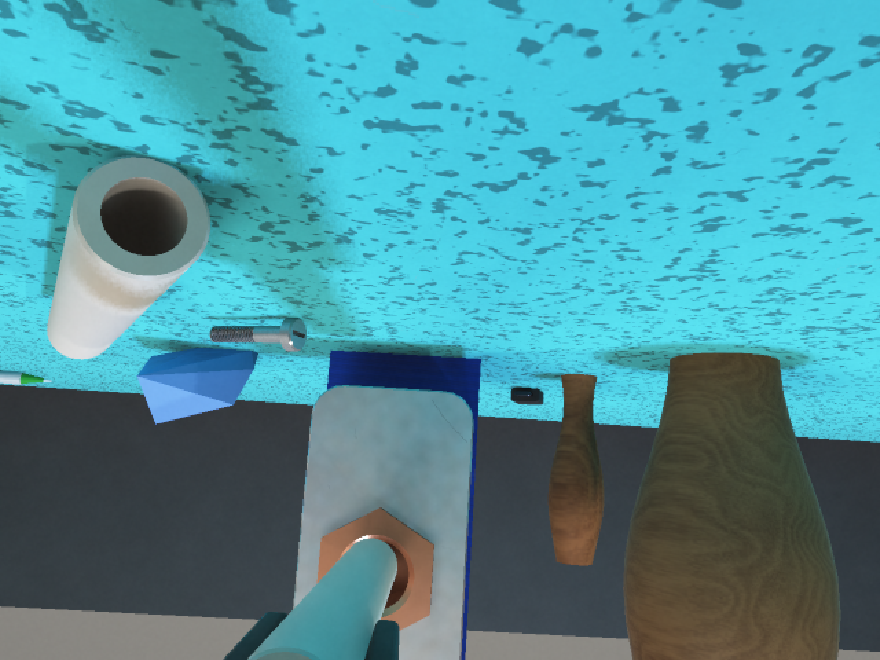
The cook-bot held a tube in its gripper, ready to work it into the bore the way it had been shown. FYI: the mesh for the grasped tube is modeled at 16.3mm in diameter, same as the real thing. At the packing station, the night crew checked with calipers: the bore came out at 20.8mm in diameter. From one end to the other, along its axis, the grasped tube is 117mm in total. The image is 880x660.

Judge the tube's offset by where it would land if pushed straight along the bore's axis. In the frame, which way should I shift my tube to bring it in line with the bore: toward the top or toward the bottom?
bottom
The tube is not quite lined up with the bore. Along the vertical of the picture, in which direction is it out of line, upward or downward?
Upward
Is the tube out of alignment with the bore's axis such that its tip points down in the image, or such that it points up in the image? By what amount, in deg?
0 degrees
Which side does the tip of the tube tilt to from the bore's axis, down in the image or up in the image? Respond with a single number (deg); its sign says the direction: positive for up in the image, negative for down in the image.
0
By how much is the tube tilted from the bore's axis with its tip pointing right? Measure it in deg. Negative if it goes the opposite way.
-2
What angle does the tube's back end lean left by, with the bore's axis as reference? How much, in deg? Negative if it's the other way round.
-2
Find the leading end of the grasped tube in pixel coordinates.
x=370, y=566
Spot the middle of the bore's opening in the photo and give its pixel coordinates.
x=374, y=576
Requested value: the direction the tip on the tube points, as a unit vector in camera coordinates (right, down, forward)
[-0.01, 0.17, 0.98]
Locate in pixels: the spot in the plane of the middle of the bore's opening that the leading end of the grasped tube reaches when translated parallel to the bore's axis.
x=372, y=563
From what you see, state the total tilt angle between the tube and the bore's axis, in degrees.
2 degrees
